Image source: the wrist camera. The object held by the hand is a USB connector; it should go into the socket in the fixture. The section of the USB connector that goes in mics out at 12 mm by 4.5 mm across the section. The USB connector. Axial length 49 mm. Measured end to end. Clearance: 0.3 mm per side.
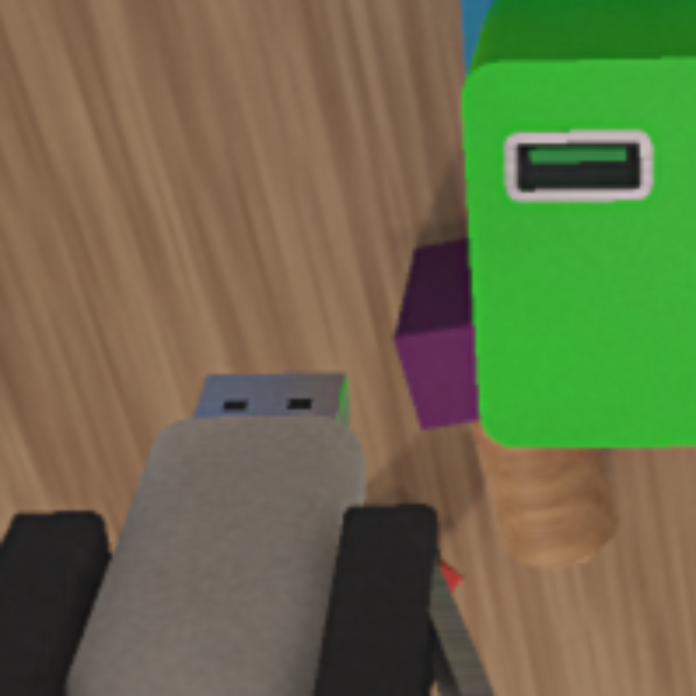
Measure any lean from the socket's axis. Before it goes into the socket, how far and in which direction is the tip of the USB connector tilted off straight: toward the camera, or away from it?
2° toward the camera

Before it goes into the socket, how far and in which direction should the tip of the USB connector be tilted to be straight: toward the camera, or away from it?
2° away from the camera

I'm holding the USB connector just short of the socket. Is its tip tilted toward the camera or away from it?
Toward the camera.

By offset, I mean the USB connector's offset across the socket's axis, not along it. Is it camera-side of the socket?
No.

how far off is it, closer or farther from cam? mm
farther, 14.8 mm

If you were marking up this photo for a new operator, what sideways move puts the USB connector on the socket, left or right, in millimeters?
Right, 21.2 mm

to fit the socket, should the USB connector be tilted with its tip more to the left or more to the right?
right
